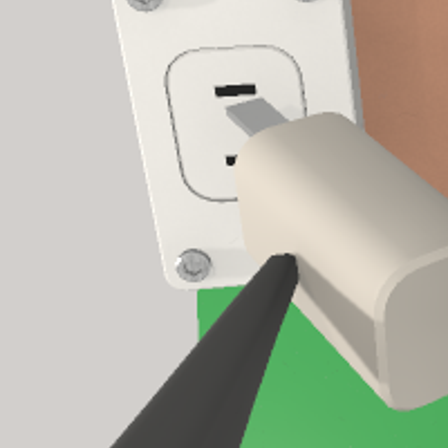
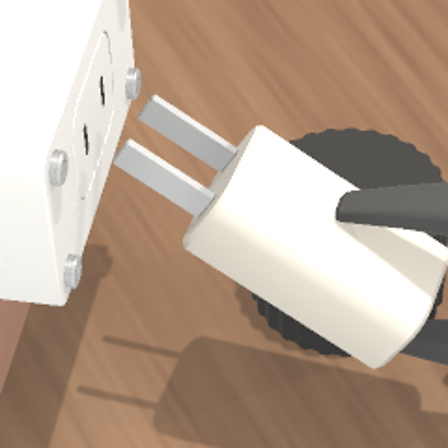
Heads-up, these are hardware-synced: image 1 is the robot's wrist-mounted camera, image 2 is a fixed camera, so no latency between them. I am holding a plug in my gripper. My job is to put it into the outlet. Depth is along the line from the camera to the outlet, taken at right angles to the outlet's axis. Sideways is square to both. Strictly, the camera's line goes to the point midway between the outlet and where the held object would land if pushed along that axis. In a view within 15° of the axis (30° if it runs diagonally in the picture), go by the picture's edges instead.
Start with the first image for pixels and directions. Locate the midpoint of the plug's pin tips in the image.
[247, 139]
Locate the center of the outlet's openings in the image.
[240, 125]
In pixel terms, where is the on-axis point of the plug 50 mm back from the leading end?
[401, 283]
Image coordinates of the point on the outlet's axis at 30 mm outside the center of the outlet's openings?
[216, 195]
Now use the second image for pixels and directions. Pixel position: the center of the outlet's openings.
[94, 115]
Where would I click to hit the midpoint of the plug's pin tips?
[132, 127]
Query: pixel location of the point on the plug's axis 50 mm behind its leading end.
[360, 275]
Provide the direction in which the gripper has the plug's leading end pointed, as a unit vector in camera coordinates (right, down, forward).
[-0.82, -0.53, -0.22]
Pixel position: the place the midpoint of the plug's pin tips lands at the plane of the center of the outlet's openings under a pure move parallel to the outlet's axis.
[95, 123]
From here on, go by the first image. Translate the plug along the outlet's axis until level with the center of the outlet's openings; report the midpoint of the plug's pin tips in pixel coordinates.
[252, 124]
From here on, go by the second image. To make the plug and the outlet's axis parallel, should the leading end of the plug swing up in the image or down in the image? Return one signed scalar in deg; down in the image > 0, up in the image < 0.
+27
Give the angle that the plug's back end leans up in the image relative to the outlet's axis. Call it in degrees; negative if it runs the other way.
-27
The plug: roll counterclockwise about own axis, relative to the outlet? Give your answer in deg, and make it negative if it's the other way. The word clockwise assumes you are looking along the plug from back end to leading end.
0
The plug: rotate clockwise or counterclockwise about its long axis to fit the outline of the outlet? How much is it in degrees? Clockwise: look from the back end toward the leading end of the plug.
0 deg
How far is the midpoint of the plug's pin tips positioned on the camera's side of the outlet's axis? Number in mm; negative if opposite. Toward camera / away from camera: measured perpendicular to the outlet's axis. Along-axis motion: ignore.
-1
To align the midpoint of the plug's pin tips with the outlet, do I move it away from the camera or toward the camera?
toward
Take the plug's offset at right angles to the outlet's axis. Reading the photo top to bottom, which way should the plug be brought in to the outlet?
Toward the top
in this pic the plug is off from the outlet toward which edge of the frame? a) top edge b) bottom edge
b
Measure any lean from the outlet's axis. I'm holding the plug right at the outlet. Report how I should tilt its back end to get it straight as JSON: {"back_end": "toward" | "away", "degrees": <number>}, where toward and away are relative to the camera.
{"back_end": "toward", "degrees": 16}
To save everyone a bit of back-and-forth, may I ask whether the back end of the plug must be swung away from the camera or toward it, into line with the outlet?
Toward
